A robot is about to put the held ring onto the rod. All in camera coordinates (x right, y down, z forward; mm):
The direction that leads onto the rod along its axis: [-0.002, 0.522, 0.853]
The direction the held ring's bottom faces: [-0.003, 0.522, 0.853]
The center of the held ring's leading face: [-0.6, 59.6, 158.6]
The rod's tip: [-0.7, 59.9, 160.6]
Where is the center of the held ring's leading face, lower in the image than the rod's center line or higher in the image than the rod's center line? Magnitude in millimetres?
lower, 0.8 mm
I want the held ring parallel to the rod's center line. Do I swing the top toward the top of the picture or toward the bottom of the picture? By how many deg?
0°
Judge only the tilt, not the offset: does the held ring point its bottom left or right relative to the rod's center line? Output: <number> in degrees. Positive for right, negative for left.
0
